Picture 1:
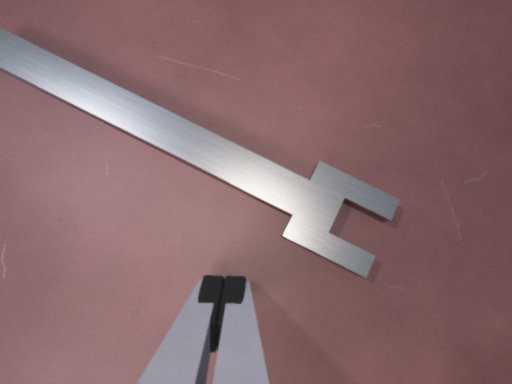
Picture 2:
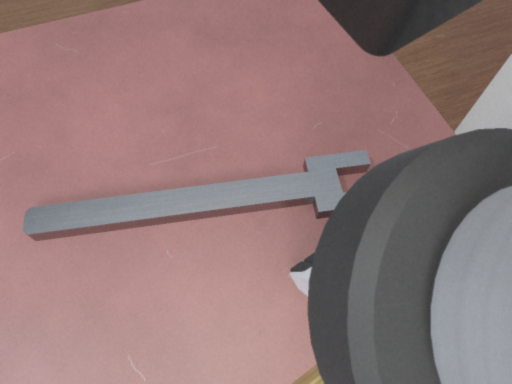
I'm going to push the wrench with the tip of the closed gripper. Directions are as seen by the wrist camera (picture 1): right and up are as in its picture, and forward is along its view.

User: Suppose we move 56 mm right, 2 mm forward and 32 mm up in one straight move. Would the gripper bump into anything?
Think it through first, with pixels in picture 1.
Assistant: Path of the gripper's tip: (224, 288) to (367, 205)
Height above the table: 4 mm to 9 mm
After 25 mm, a finger hits the wrench at (301, 244).
Answer: Yes.
